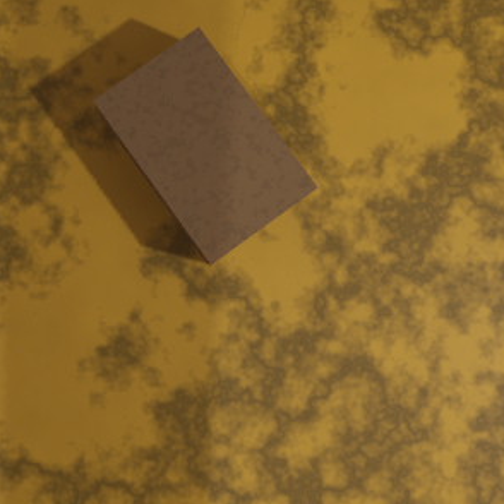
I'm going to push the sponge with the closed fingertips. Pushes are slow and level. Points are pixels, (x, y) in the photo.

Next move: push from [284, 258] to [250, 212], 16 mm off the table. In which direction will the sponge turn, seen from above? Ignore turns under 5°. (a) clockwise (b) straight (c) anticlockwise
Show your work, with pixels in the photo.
In the photo, it goes mostly up.
The center of mass is at [202, 148].
The push's line passes through the center of mass.
Pushing up, through the center of mass, slides it with almost no turn.
Answer: b
